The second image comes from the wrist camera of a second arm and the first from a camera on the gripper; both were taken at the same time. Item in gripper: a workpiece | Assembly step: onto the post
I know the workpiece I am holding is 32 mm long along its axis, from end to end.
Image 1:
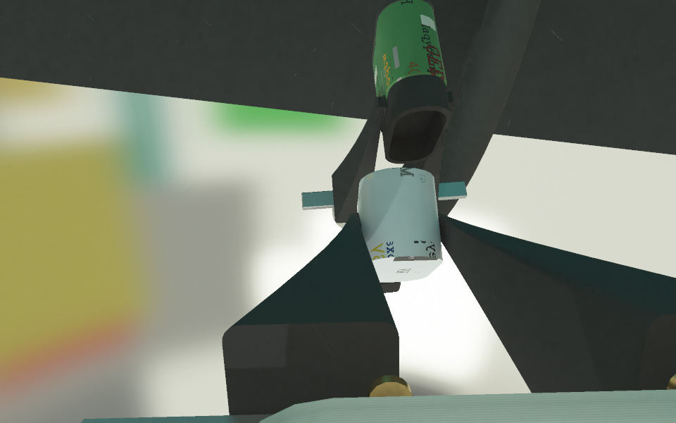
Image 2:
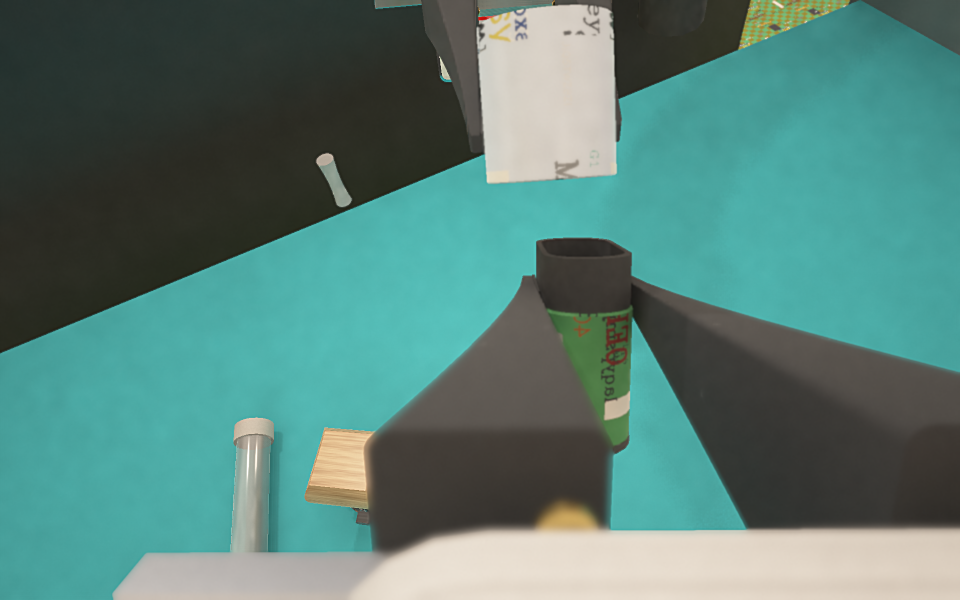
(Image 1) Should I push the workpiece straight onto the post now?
Not yet. Swing the workpiece's rear end 3° right, pivoting on its leading end. Shift the workpiece 12.2 mm right and 10.0 mm to the near side. Then guide it straight on.
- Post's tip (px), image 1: (415, 138)
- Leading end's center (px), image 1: (392, 194)
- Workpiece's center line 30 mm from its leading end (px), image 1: (397, 265)
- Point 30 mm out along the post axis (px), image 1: (425, 209)
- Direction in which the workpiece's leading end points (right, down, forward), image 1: [-0.02, -0.95, 0.32]
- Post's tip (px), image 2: (579, 246)
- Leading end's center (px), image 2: (546, 178)
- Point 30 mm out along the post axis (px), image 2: (580, 131)
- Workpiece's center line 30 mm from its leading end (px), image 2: (540, 48)
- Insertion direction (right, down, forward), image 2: [0.02, 0.98, 0.21]
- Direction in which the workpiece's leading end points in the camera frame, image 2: [0.07, 0.98, 0.21]
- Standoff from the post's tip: 18.4 mm
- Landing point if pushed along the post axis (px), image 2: (546, 253)
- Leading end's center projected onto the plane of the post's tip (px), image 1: (387, 154)

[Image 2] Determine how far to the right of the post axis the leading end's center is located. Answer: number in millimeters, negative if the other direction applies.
-8.6

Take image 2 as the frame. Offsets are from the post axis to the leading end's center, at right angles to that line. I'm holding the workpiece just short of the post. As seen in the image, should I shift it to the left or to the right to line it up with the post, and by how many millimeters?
To the right, 8.6 mm
